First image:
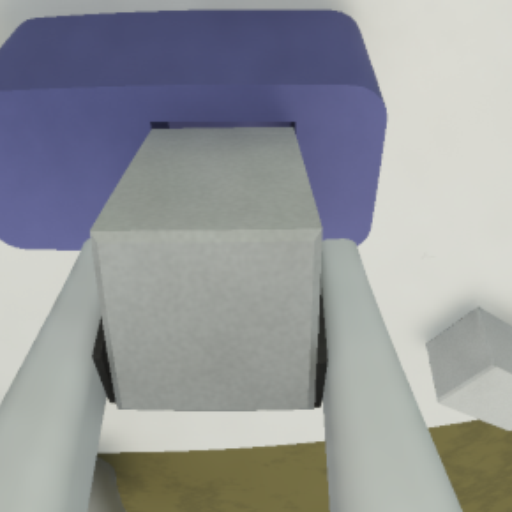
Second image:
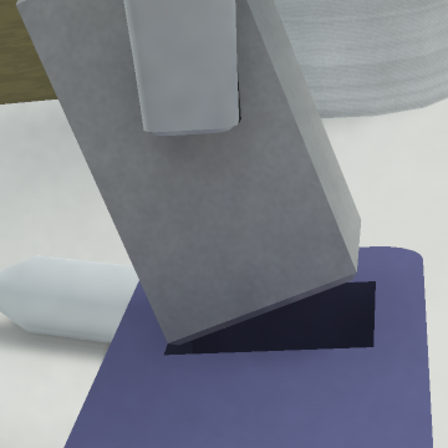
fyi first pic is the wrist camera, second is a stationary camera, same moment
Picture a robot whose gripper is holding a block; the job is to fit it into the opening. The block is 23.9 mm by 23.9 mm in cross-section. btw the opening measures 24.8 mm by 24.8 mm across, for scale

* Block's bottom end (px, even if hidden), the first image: [224, 192]
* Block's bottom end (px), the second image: [271, 286]
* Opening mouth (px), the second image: [274, 316]
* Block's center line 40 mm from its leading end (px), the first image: [211, 314]

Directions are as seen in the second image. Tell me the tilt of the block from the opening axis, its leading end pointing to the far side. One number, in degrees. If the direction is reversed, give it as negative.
-3
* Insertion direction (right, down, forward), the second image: [0.08, 0.92, 0.39]
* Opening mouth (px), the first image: [225, 179]
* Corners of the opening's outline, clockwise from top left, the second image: [187, 289], [375, 281], [373, 347], [163, 355]
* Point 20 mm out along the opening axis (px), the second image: [264, 158]
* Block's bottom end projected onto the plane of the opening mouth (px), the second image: [273, 316]
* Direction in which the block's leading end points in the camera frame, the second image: [0.39, 0.87, 0.30]

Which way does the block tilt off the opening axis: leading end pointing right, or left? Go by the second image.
Right

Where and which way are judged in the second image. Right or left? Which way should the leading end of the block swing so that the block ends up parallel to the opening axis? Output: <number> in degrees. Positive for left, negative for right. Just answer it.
19
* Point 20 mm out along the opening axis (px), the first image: [218, 258]
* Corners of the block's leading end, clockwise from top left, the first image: [158, 132], [287, 130], [286, 248], [165, 249]
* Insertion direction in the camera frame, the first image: [0.00, -0.63, 0.77]

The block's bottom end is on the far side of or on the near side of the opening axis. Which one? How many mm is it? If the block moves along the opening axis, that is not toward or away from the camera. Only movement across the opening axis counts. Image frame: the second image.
0.0 mm
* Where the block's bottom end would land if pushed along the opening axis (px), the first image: [225, 178]
